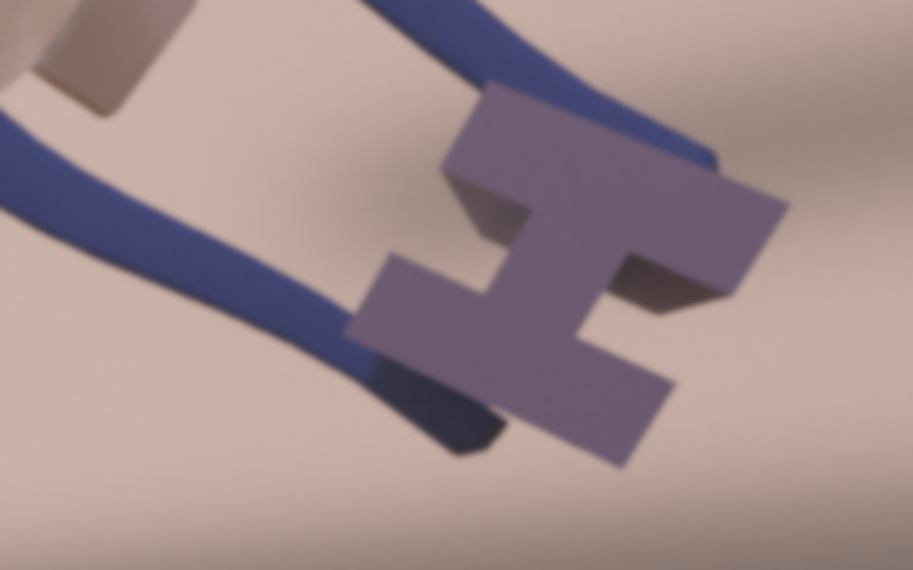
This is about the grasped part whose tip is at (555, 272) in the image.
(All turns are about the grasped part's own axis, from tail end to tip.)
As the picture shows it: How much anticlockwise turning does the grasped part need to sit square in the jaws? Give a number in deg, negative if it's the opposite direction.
-9
